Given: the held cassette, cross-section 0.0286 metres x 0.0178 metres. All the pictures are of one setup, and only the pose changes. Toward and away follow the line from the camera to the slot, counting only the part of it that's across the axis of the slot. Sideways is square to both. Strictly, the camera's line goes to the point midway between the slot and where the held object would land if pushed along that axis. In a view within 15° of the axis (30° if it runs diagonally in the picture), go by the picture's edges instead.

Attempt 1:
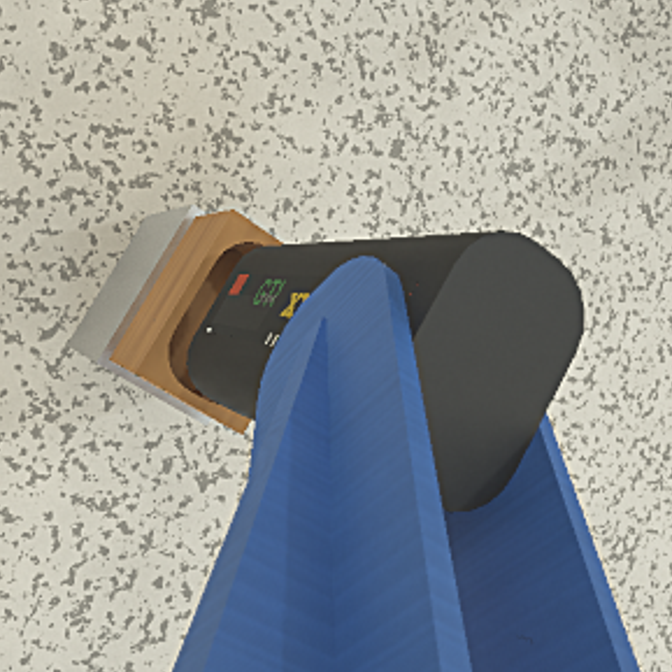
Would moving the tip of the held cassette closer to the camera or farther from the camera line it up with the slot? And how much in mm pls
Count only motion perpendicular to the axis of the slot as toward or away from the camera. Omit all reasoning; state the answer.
Closer, 0.4 mm
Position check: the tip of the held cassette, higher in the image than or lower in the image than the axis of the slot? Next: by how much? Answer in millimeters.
Lower, 0.3 mm
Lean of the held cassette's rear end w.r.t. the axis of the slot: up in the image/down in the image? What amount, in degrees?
0°
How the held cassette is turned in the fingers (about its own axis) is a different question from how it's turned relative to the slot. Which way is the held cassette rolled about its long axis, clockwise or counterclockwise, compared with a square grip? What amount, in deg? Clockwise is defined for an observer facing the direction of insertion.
0°
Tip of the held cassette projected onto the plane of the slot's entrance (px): x=239, y=325

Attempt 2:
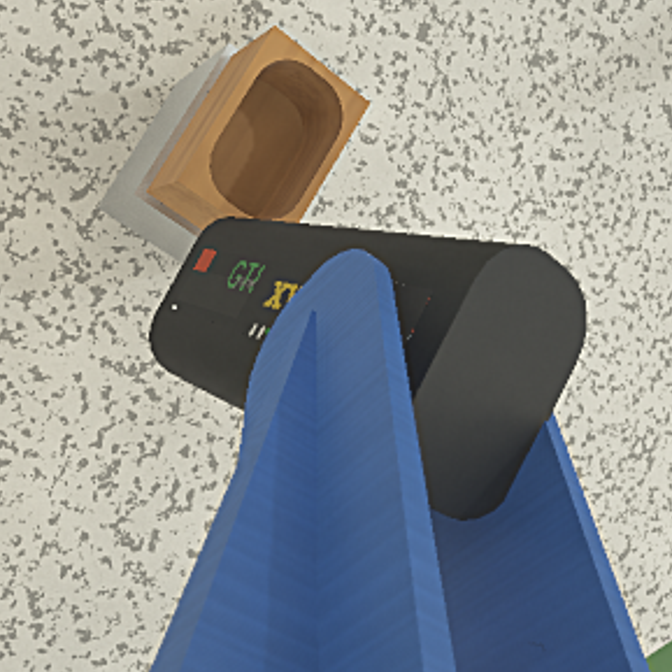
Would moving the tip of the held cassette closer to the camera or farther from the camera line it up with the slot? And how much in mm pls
Farther, 19.1 mm
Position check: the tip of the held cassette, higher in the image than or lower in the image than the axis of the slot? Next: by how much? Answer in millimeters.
Lower, 25.9 mm
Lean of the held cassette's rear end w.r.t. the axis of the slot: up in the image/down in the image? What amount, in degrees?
Down, 6°
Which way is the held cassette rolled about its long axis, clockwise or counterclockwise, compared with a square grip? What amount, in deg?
Counterclockwise, 2°
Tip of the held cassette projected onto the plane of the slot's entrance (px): x=202, y=299

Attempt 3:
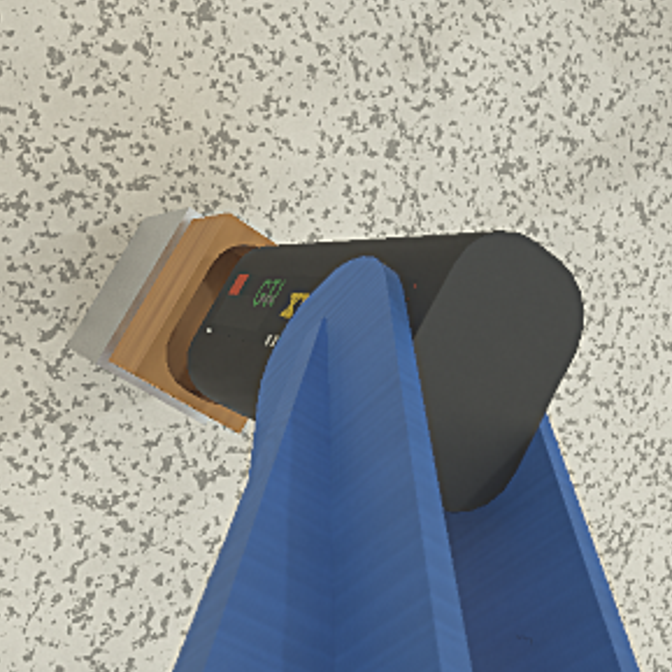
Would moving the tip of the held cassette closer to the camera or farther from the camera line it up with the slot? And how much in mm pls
0.0 mm
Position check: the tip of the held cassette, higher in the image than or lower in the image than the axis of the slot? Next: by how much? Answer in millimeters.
0.0 mm
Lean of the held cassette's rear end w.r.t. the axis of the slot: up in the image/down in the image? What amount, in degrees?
0°
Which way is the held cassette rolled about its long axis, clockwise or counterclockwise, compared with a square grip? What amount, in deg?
0°
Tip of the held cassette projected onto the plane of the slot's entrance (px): x=234, y=324

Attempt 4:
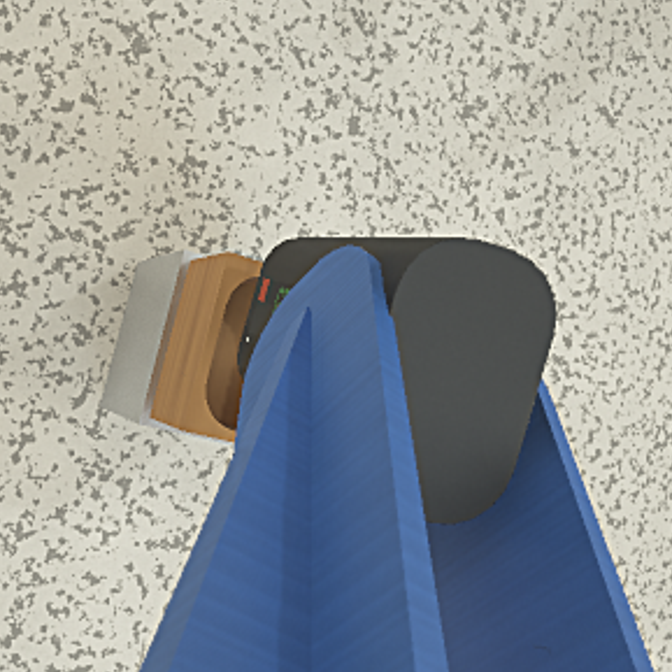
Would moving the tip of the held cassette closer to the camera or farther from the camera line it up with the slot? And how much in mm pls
Closer, 1.1 mm
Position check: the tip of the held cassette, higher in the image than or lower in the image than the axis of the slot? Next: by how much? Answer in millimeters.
Higher, 6.5 mm
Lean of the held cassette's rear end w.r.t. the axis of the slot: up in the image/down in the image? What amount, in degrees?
Down, 6°
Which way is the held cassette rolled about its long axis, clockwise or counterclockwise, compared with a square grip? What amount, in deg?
Counterclockwise, 16°
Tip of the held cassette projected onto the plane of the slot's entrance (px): x=270, y=321

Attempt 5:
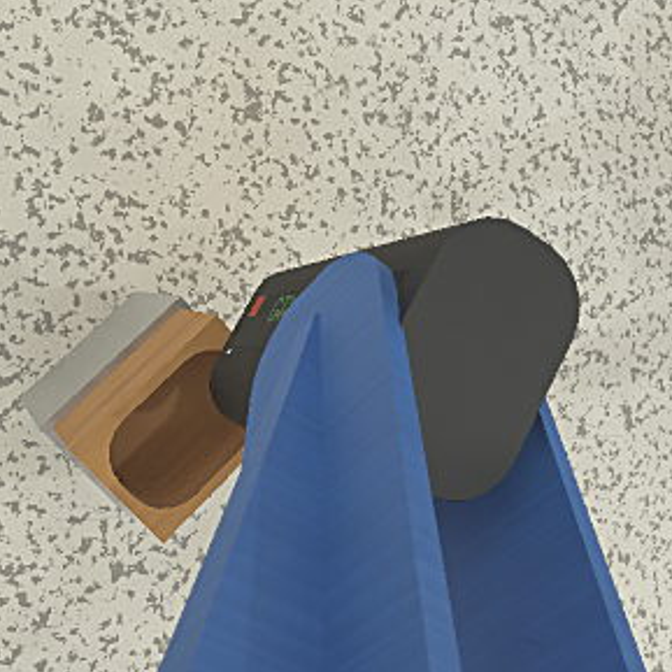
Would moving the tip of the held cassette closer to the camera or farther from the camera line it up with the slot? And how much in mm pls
Closer, 7.3 mm
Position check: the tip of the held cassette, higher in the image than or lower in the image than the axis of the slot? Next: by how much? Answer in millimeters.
Higher, 18.0 mm
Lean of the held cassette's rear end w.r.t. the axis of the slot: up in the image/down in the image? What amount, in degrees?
Up, 3°
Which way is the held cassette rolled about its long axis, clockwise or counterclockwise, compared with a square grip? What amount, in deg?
0°
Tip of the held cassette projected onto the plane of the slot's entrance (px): x=265, y=348

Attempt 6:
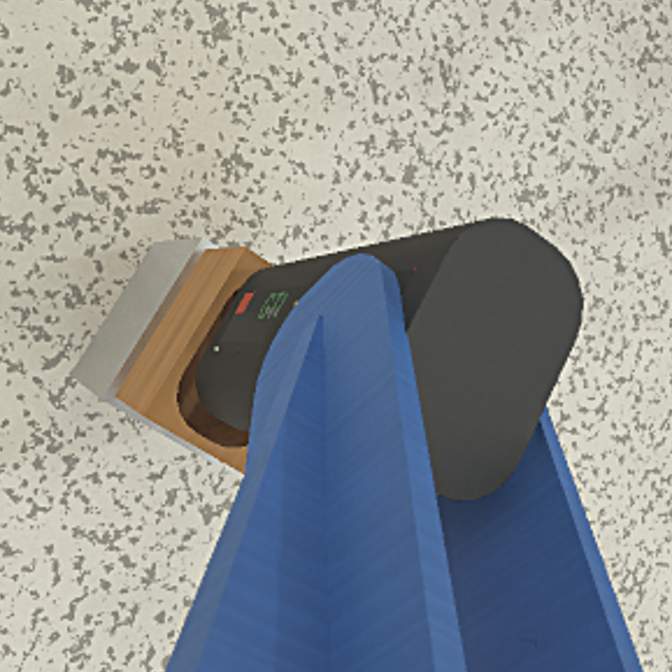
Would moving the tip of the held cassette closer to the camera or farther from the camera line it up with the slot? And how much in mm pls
Closer, 0.7 mm
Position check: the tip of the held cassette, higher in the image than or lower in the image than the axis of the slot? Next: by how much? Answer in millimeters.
Higher, 3.3 mm
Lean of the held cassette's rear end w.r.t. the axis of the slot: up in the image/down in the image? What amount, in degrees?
Up, 4°
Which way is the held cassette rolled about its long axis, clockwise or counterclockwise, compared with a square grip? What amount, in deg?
0°
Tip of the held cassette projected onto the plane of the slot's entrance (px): x=258, y=346

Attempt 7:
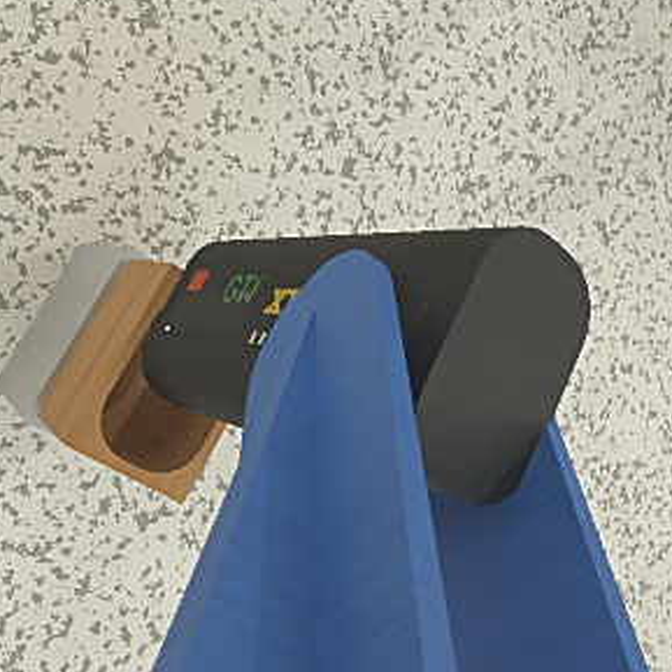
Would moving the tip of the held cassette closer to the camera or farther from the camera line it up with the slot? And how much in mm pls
Closer, 0.9 mm
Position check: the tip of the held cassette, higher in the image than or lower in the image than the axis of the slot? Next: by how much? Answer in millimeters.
Higher, 11.3 mm
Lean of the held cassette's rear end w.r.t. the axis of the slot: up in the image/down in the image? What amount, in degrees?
Up, 4°
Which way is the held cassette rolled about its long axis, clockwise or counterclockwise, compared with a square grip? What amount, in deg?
Counterclockwise, 1°
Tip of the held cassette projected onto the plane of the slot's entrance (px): x=206, y=324

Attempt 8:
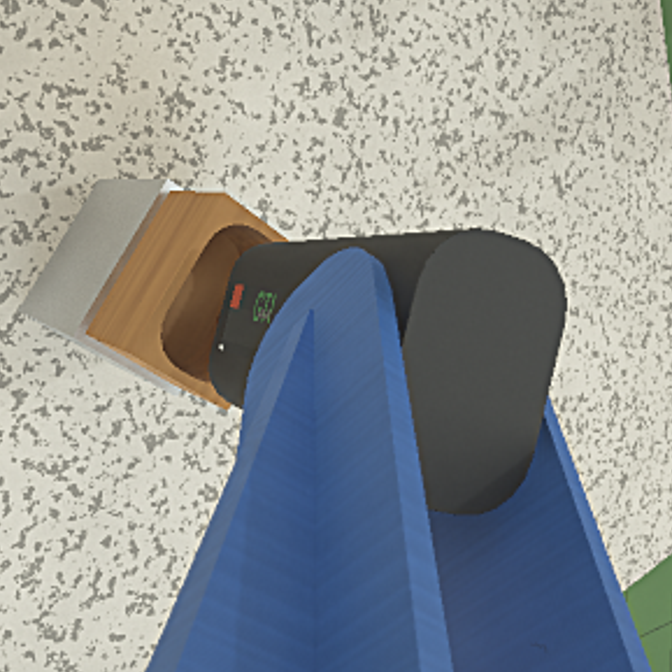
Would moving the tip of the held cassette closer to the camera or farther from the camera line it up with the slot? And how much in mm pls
Closer, 1.4 mm
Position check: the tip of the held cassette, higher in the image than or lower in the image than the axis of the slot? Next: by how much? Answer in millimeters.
Lower, 2.2 mm
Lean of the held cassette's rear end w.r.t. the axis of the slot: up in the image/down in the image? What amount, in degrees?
Up, 1°
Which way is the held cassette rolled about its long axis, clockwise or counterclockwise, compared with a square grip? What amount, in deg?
Counterclockwise, 17°
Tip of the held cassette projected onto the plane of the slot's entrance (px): x=229, y=316
